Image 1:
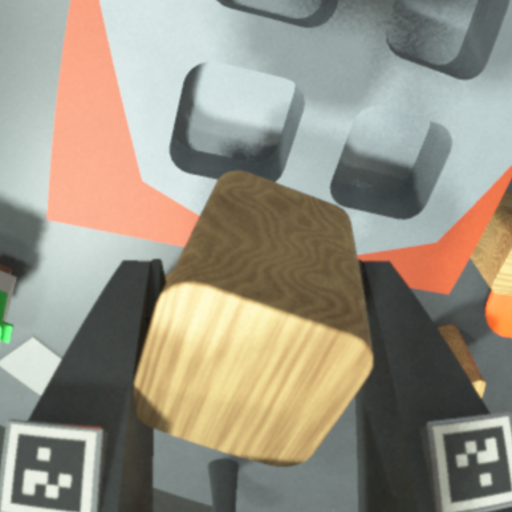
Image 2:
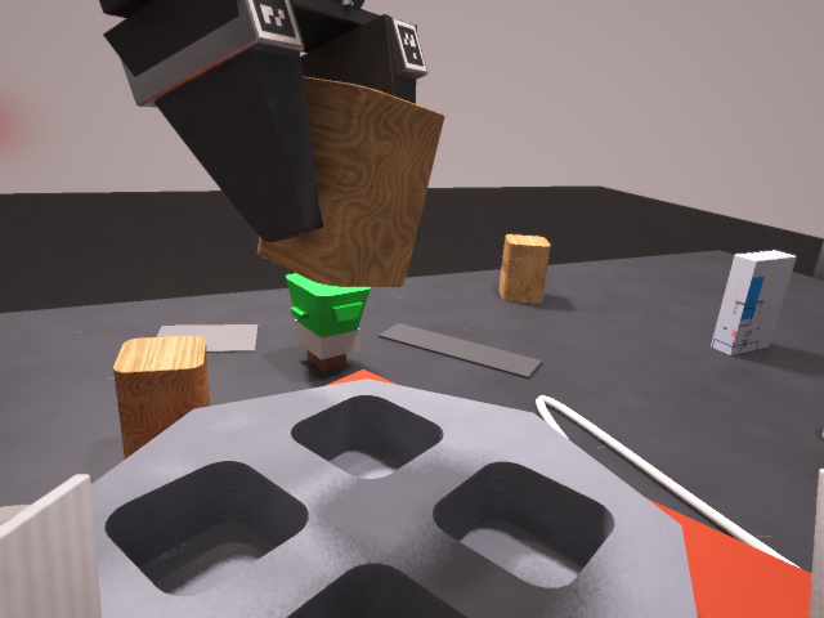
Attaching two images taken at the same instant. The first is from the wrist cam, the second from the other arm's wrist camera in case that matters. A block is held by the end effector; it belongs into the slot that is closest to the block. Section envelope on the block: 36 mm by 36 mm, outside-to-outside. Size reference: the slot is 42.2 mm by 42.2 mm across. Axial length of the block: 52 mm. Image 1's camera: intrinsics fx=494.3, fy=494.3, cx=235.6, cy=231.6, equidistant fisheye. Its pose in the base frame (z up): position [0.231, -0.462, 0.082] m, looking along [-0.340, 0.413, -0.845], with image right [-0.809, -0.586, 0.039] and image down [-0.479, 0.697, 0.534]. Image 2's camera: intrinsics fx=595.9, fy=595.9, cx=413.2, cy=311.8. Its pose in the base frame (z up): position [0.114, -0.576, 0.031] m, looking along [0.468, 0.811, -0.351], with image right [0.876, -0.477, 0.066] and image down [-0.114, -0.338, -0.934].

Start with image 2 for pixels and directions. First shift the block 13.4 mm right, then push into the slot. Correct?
No. Swing the block's back end 10 deg left and 5 deg to the near side, pivoting on its leading end. Twist it 4 deg counterclockwise, as seen from its back end. Then make that move, and push it straight in.

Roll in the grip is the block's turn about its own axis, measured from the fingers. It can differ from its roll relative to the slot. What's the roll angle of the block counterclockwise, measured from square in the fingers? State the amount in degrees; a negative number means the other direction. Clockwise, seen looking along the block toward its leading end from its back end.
-18

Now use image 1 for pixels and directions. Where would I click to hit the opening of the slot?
[235, 127]

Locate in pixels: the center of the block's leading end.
[267, 249]

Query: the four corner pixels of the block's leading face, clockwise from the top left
[222, 162], [359, 213], [305, 323], [182, 280]

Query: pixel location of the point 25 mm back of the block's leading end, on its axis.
[257, 303]

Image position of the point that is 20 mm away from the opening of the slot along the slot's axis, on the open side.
[238, 149]

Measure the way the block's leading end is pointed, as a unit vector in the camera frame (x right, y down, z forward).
[0.13, -0.43, 0.89]

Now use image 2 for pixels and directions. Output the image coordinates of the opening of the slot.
[368, 431]

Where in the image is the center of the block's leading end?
[331, 269]

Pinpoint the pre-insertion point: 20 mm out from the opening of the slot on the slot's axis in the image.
[370, 379]

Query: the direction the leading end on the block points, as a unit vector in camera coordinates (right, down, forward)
[-0.24, 0.94, 0.24]

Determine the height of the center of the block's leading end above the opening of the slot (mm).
56.7

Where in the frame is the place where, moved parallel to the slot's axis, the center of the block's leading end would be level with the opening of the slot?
[328, 429]

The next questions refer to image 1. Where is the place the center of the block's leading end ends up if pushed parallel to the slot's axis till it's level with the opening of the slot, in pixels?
[252, 159]
